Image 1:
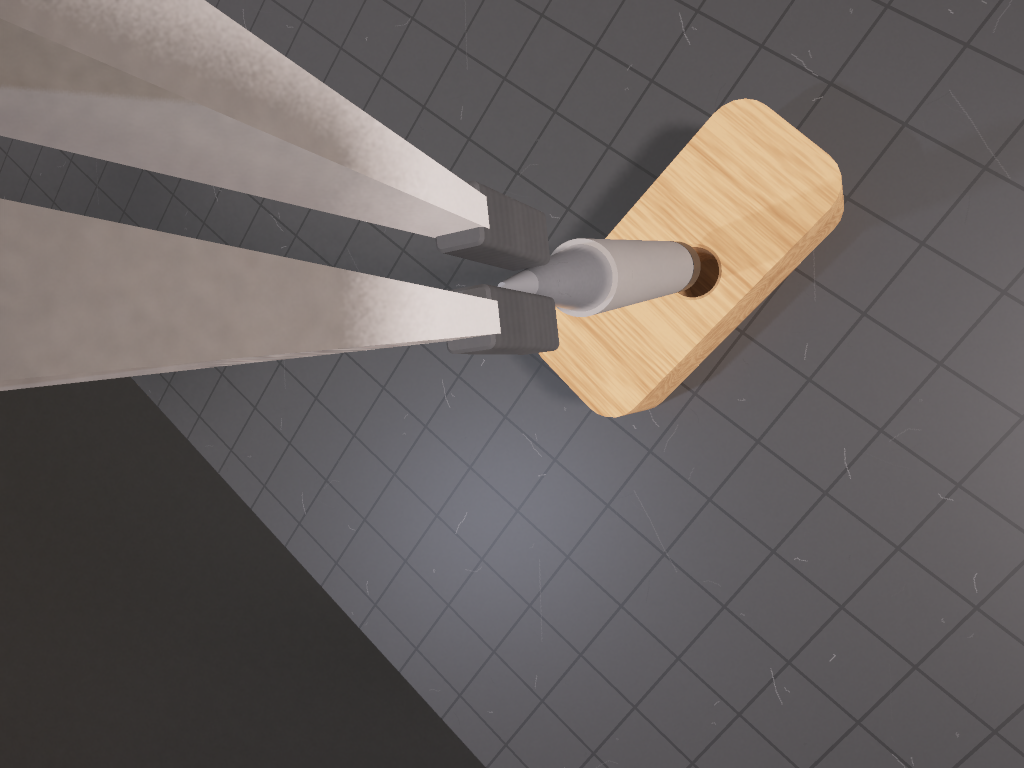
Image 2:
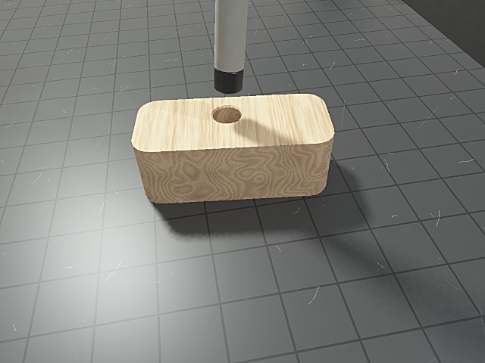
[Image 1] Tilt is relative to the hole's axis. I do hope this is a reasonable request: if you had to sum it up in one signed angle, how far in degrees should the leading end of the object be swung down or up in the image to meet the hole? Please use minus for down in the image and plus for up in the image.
-8°
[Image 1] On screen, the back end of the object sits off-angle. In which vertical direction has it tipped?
Down
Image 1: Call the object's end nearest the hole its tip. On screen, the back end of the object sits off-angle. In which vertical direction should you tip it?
Up
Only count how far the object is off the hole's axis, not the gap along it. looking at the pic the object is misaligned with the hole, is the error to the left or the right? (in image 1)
to the left
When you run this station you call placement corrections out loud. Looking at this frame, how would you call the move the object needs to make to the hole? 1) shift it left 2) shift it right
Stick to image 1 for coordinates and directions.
2
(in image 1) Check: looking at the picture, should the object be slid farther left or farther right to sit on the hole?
Farther right
